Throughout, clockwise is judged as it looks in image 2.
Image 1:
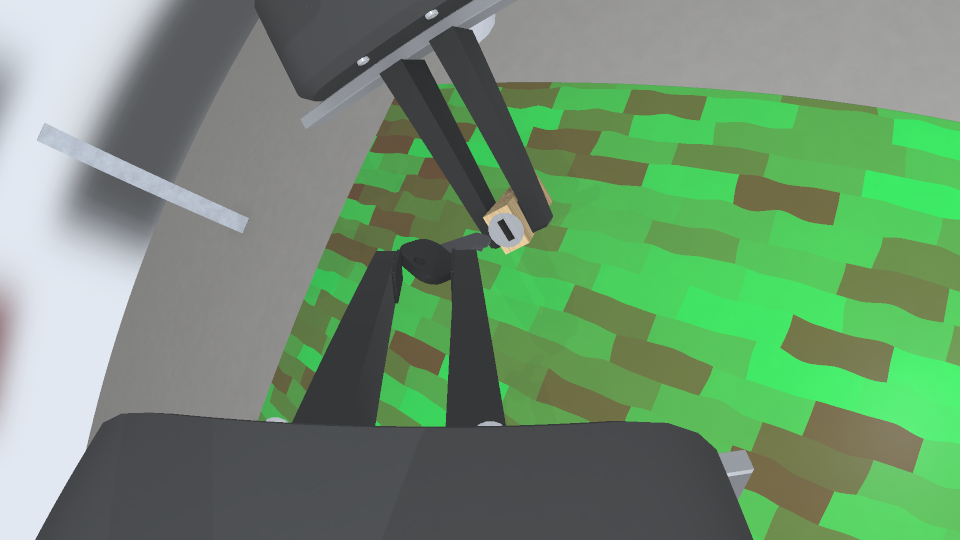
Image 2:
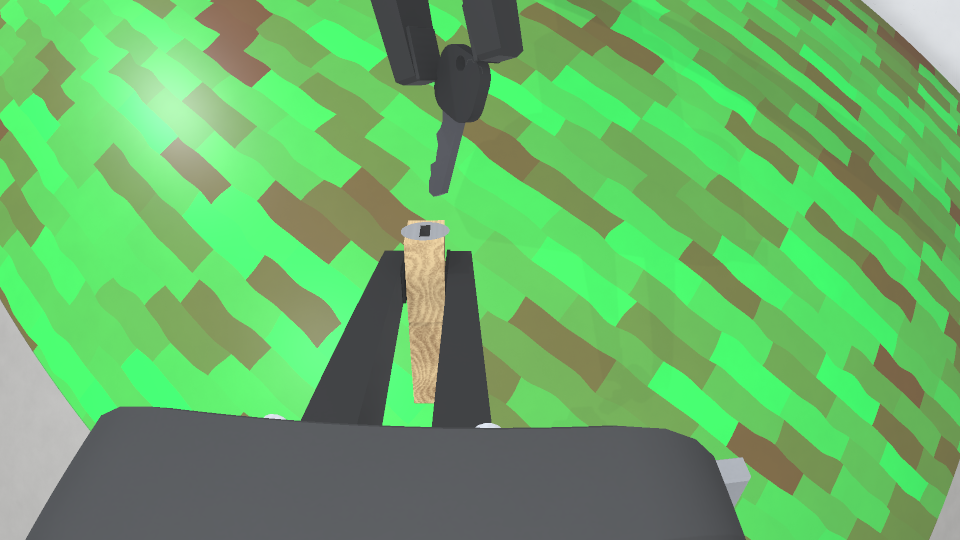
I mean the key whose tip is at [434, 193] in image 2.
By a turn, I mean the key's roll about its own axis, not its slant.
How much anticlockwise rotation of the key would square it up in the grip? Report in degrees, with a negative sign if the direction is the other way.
+27
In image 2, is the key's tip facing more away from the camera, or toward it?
Away
